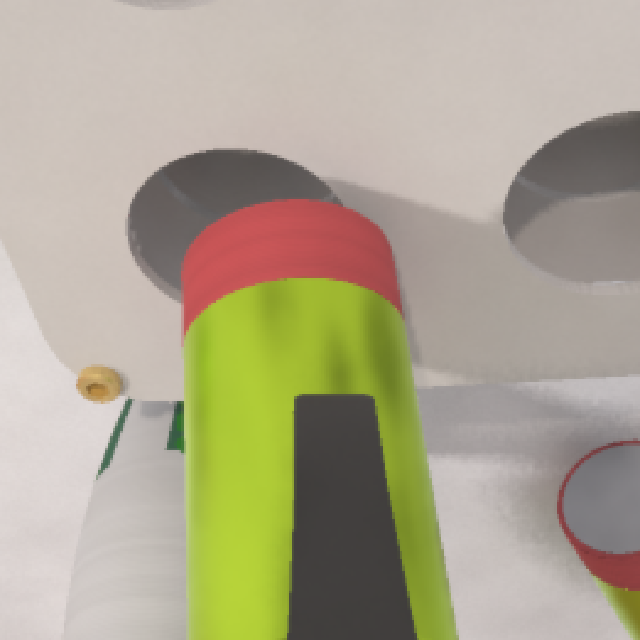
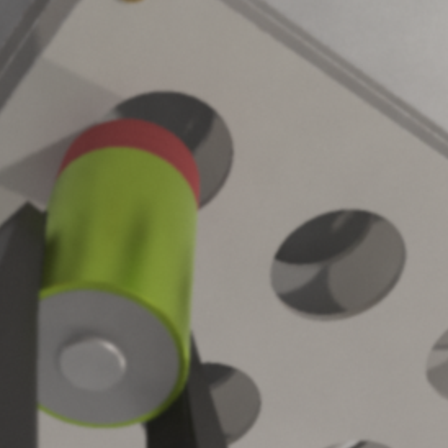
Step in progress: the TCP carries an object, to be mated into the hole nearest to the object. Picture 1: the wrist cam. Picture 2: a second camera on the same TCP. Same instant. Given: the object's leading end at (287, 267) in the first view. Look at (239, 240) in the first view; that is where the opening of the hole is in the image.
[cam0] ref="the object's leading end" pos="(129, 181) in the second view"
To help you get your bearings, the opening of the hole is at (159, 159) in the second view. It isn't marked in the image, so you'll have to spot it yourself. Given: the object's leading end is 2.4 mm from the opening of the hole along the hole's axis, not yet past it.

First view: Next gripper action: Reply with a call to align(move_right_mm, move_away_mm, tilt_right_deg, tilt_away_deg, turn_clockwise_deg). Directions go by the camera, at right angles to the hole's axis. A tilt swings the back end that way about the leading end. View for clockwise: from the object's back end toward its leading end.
align(-6.3, -1.5, -8, -8, 0)
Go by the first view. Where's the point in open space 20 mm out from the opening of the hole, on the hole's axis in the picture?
(223, 360)
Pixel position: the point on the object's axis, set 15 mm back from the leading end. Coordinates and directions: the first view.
(297, 371)
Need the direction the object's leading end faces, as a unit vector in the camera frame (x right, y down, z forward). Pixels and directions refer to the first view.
[-0.07, -0.79, 0.62]
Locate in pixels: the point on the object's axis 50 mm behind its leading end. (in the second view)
(92, 360)
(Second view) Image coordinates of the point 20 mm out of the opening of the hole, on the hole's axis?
(174, 217)
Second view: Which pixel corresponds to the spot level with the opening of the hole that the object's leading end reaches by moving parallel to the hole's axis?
(128, 175)
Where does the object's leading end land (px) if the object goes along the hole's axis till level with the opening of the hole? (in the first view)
(288, 254)
